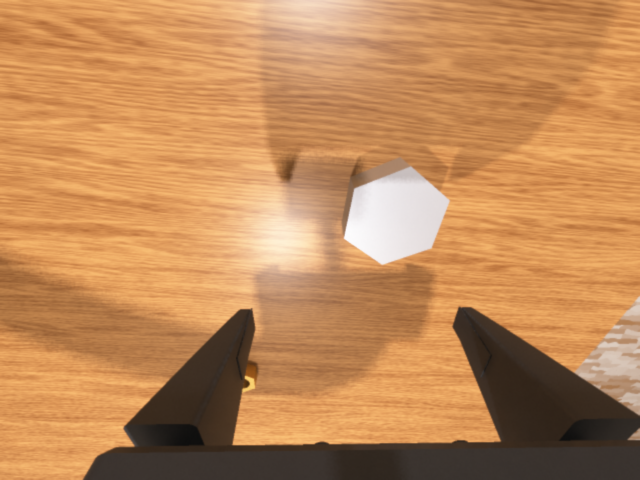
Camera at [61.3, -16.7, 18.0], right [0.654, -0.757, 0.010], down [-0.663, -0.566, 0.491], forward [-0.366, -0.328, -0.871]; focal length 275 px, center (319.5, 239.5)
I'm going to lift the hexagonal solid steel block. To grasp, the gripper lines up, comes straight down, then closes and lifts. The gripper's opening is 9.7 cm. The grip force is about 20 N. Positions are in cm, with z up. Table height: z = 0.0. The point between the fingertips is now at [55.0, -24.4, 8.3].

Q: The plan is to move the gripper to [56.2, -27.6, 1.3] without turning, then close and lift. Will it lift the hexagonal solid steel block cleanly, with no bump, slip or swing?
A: No

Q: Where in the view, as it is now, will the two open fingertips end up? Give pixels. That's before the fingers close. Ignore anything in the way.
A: [319, 258] and [452, 257]

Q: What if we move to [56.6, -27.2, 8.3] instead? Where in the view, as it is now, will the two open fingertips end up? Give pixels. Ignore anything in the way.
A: [318, 327] and [514, 325]

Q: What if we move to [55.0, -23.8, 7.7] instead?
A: [247, 303] and [442, 301]
